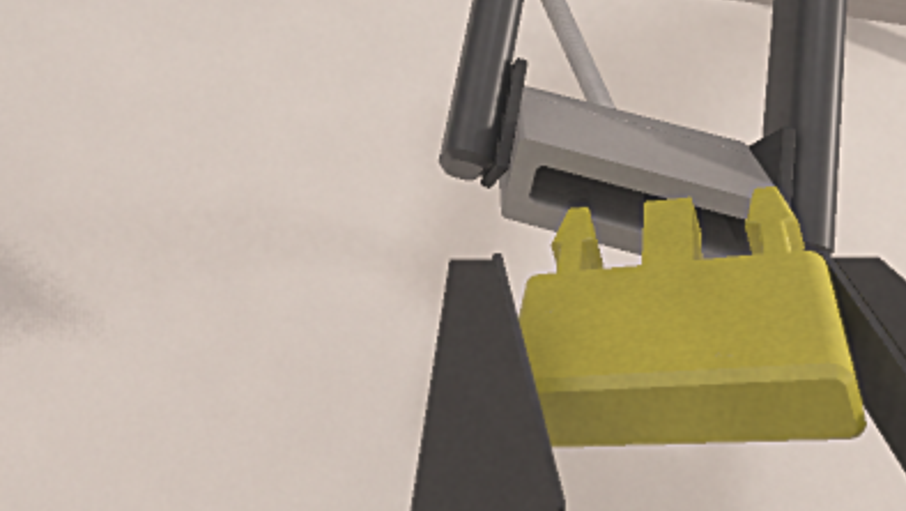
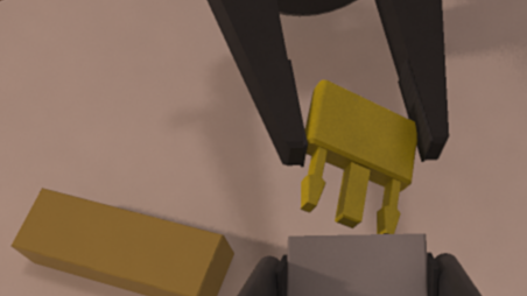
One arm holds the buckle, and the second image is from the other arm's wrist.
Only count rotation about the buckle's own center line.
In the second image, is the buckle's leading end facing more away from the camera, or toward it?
Toward
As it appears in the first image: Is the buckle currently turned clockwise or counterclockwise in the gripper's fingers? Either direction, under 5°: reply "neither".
Counterclockwise
